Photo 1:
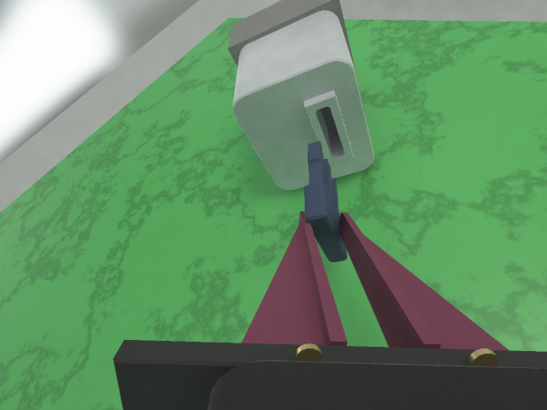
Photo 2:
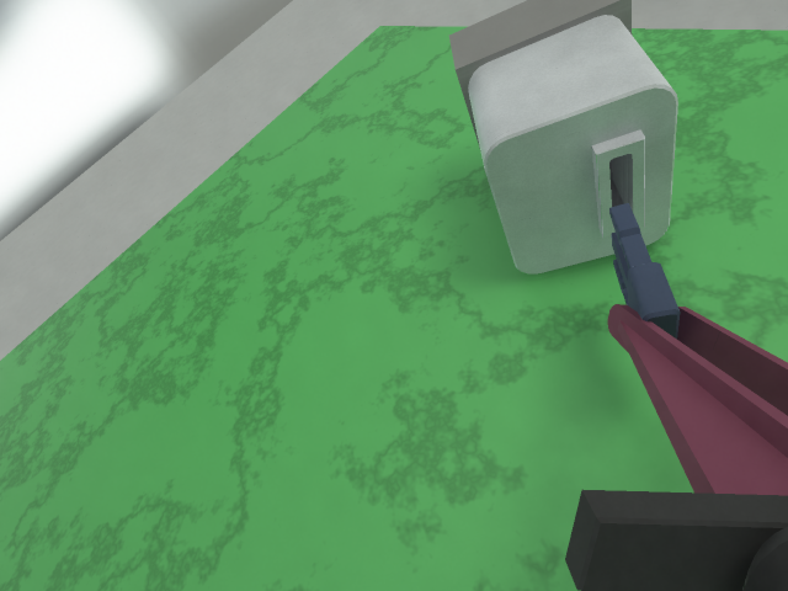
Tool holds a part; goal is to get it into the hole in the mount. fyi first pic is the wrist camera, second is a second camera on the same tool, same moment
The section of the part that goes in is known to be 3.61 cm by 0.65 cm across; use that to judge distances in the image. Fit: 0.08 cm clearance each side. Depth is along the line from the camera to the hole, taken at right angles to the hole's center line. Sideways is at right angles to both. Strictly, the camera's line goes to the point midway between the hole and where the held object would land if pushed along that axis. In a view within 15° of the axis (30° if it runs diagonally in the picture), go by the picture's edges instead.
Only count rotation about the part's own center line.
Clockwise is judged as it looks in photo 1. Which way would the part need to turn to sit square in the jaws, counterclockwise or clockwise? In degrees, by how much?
Clockwise, 25°
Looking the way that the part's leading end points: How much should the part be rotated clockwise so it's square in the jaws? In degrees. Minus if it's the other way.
25
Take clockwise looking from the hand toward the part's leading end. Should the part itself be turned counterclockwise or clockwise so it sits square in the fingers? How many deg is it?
Clockwise, 25°
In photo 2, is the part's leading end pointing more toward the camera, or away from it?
Away
